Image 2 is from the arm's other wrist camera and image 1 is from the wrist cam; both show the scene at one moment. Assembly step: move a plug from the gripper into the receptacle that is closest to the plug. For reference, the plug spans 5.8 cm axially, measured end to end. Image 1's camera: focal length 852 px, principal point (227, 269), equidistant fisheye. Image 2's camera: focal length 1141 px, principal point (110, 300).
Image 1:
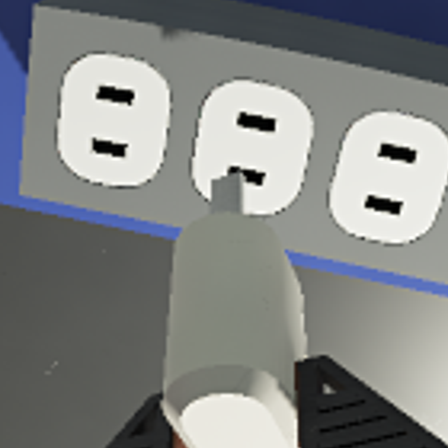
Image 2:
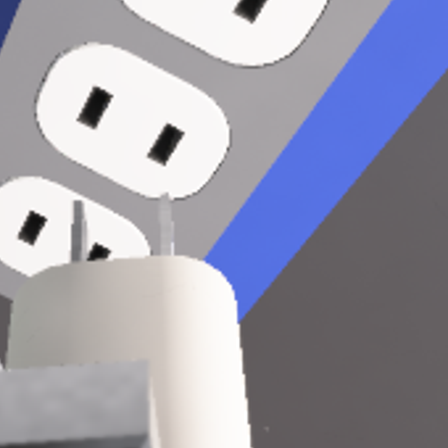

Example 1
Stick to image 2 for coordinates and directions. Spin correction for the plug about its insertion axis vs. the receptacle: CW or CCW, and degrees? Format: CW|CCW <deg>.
CW 29.5
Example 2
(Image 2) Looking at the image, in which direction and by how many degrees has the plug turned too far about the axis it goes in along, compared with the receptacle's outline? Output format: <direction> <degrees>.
counterclockwise 29.5
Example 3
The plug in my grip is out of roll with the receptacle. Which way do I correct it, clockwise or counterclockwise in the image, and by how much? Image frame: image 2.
Clockwise, by 29.5°.
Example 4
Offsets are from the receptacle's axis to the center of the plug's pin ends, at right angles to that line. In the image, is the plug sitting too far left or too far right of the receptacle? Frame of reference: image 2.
Right
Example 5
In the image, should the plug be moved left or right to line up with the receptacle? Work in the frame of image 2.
Left
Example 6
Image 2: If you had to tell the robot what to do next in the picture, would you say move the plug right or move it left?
I'd say move it left.
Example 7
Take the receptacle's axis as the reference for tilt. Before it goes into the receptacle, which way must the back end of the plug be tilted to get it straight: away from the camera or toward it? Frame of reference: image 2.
The back end must be tilted 7.4° away from the camera.
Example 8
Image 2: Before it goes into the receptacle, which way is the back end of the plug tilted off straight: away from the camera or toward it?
The back end is tilted 7.4° toward the camera.
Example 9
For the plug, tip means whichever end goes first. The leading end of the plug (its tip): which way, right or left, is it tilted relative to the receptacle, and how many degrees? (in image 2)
Left, 13.4°
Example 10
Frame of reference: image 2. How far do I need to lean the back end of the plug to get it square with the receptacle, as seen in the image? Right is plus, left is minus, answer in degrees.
-13.4°
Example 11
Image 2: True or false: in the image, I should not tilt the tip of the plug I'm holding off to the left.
True
